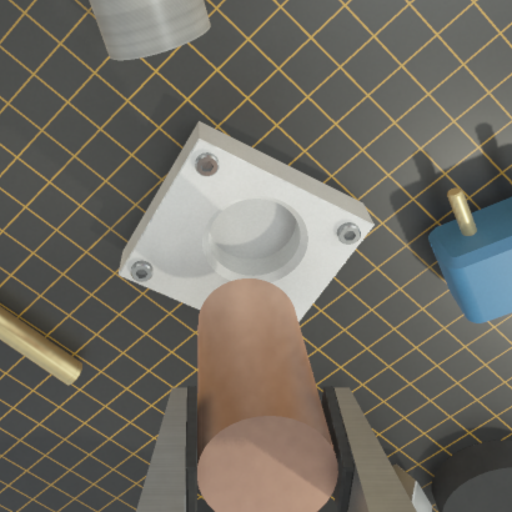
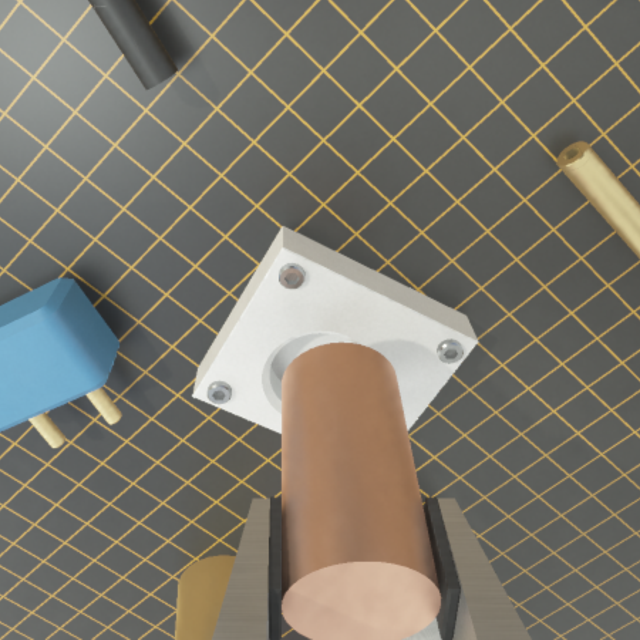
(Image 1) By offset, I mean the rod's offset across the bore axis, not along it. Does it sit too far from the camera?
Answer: Yes.

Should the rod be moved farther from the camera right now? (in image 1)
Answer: No

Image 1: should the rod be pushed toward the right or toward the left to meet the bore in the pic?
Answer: toward the right

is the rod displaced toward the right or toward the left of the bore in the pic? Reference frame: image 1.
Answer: toward the left

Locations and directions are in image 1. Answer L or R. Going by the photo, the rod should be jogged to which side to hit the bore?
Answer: R

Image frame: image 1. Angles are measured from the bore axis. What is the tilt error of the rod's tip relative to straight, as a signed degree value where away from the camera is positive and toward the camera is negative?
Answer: +8°

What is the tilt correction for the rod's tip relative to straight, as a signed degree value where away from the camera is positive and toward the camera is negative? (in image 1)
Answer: -8°

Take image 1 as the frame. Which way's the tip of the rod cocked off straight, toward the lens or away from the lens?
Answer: Away
